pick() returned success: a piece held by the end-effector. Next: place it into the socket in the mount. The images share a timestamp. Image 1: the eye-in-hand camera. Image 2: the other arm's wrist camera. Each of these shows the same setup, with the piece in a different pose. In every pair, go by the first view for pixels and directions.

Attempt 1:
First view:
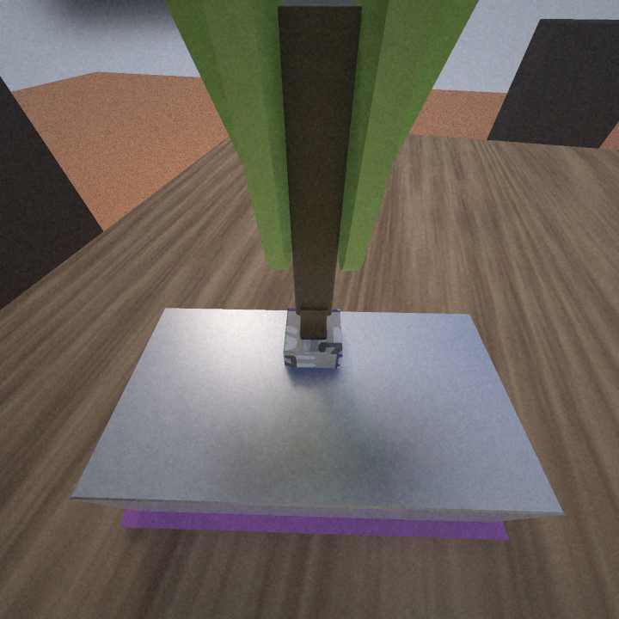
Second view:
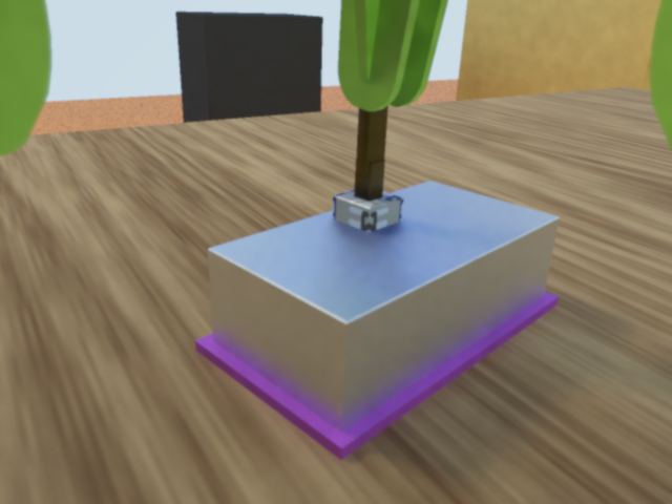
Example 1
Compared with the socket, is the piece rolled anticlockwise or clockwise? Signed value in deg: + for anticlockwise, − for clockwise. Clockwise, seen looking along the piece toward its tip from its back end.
0
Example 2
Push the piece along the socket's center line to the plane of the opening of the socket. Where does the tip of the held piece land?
(313, 328)
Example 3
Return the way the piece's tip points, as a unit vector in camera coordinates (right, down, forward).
[0.00, 0.65, 0.76]
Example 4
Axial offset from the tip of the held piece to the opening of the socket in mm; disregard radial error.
0.4 mm

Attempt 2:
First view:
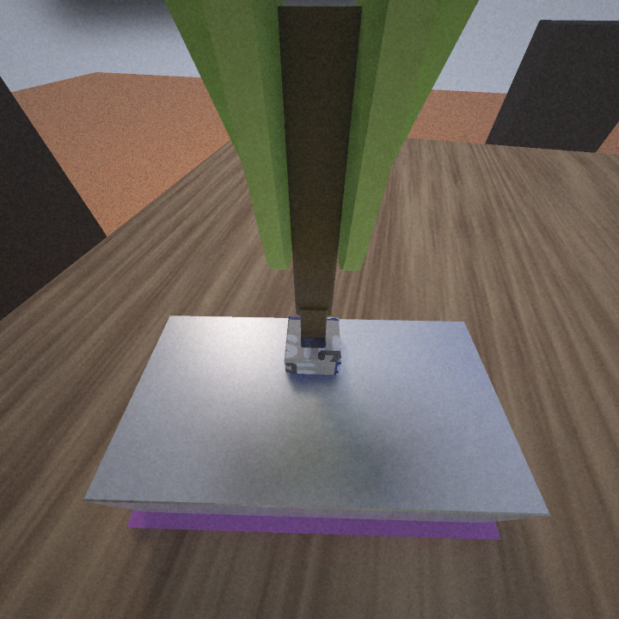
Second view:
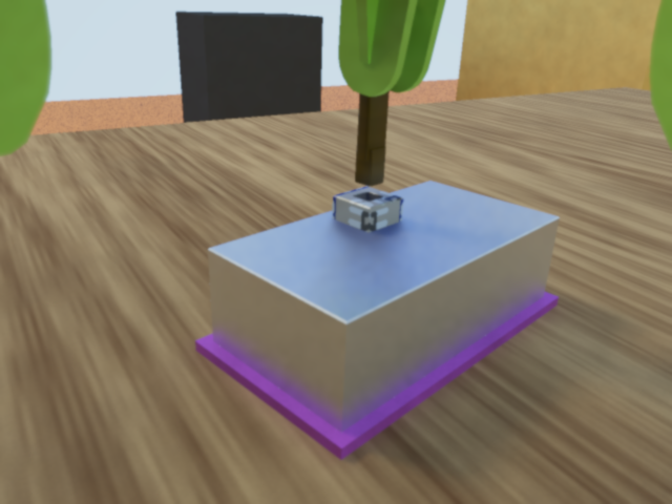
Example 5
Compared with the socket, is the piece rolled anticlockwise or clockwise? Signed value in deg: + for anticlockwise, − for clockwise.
0
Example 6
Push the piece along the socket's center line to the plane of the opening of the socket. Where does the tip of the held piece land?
(313, 336)
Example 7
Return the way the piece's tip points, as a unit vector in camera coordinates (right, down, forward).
[0.00, 0.65, 0.76]
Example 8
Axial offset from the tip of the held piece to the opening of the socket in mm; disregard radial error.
4.2 mm
